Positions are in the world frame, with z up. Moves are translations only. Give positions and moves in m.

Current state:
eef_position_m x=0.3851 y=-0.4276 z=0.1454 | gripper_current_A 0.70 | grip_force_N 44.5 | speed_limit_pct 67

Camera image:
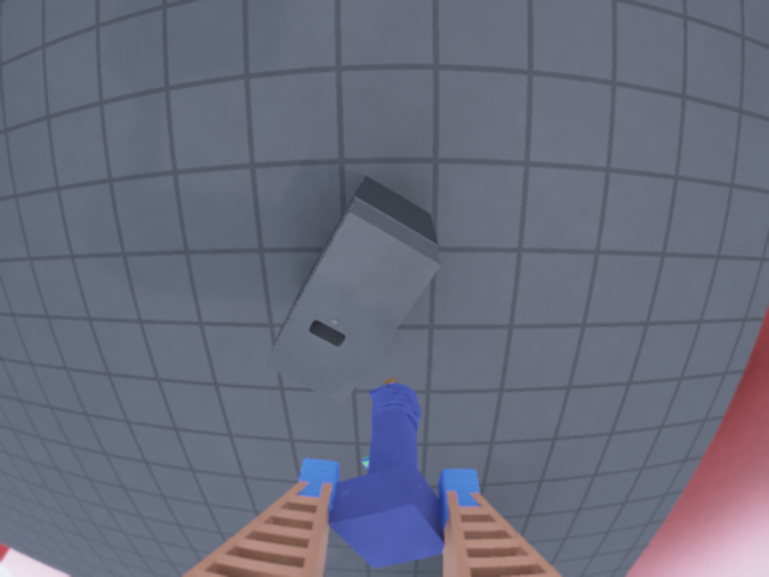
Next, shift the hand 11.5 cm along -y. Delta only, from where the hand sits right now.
x=0.0000 y=-0.1150 z=0.0000
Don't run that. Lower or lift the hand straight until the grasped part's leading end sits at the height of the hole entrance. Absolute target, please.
x=0.3851 y=-0.4276 z=0.1348
